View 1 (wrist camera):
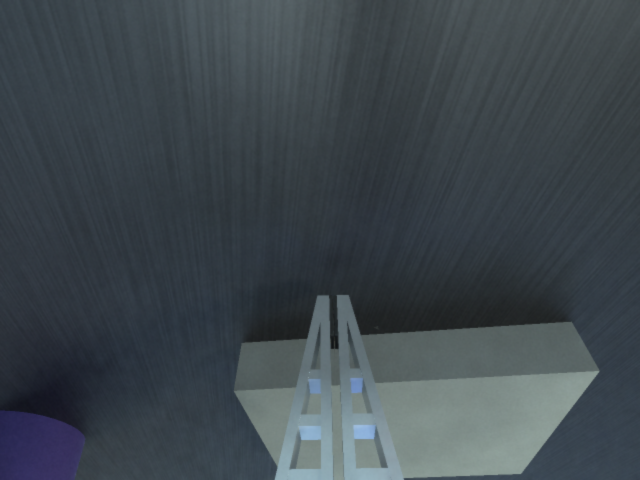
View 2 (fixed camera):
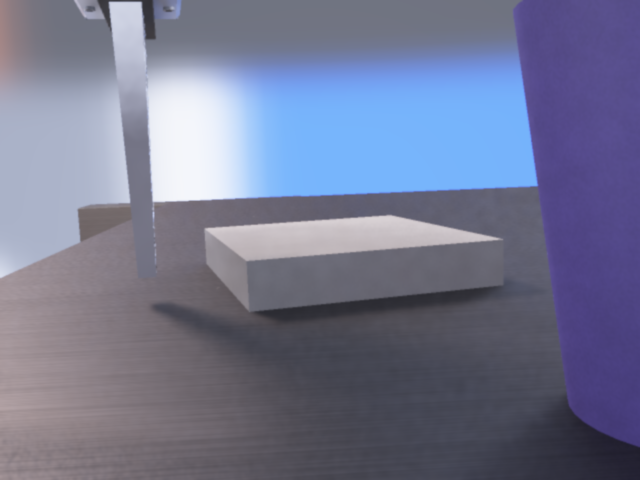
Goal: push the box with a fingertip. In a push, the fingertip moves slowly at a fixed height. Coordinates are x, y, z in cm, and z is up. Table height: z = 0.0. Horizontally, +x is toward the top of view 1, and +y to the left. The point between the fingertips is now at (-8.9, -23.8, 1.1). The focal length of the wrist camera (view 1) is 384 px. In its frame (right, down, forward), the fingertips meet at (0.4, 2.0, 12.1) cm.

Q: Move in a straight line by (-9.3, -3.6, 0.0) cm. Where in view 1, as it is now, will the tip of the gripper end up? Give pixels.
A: (403, 422)

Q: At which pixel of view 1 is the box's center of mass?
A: (401, 417)

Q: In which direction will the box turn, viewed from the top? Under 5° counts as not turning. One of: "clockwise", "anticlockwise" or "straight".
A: straight

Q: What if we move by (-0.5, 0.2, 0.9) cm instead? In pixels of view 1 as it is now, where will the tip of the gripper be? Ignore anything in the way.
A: (327, 335)

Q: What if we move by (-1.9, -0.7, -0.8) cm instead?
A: (351, 317)
